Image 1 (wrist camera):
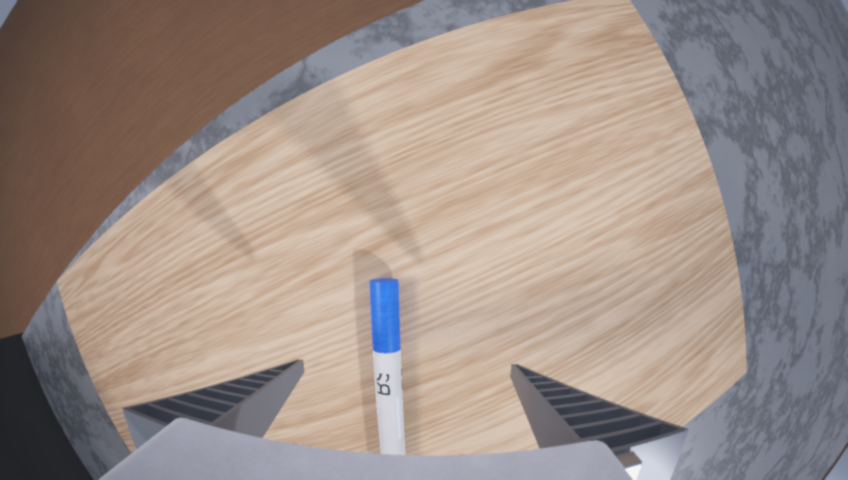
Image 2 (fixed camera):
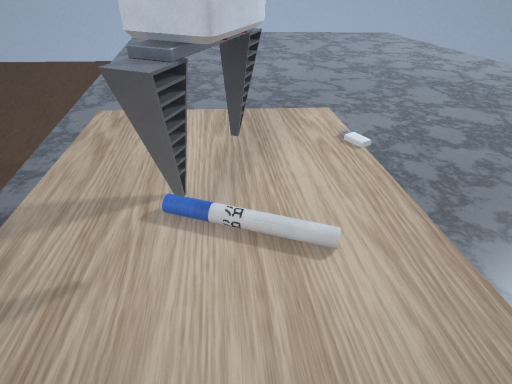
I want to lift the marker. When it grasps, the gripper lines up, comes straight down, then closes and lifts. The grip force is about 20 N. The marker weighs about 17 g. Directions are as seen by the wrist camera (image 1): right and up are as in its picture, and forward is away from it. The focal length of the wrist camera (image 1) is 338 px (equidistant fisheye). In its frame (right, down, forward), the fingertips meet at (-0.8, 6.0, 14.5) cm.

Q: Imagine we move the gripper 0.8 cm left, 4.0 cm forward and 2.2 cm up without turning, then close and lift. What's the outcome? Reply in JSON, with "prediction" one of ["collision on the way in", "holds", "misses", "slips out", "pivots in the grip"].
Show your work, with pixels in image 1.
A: Open fingertips: (312, 305) and (481, 308)
Their height above the table: 0.7 cm
Way in: clear.
The fingers overlap it by 1.0 cm from their tips.
Width at the pads: 1.5 cm
Once gripped, the pads press on it head-on.
Weight: about 17 g
Center of mass: (389, 393), 5.3 cm horizontally from the middle of where it's gripped
The pads can hold that.
Answer: {"prediction": "holds"}

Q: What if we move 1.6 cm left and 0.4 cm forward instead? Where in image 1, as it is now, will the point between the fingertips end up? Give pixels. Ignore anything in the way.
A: (372, 368)

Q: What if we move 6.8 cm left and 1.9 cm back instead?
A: (249, 376)

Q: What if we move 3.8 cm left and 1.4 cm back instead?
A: (315, 379)

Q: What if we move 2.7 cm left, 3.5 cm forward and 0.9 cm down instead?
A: (361, 362)
